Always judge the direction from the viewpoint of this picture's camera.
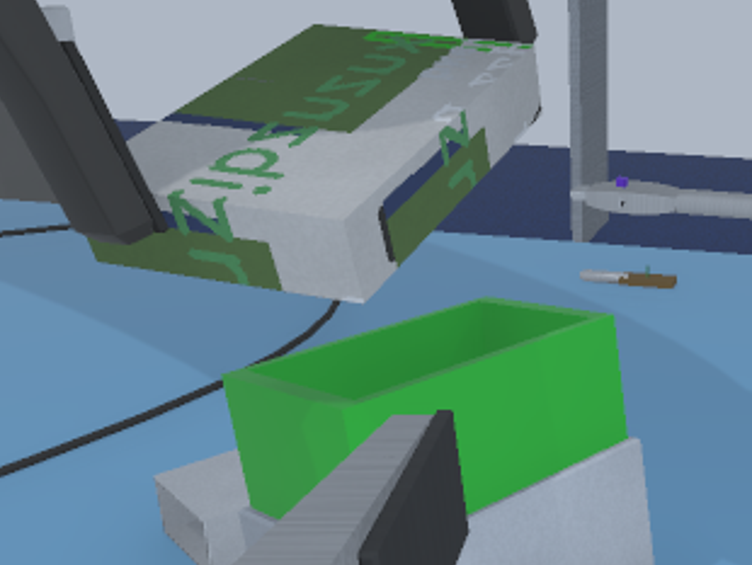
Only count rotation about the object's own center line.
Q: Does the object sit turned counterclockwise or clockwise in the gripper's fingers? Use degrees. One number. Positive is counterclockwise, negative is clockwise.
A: 18

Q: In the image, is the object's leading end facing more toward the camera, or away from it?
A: away

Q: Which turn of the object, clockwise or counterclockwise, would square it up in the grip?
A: clockwise
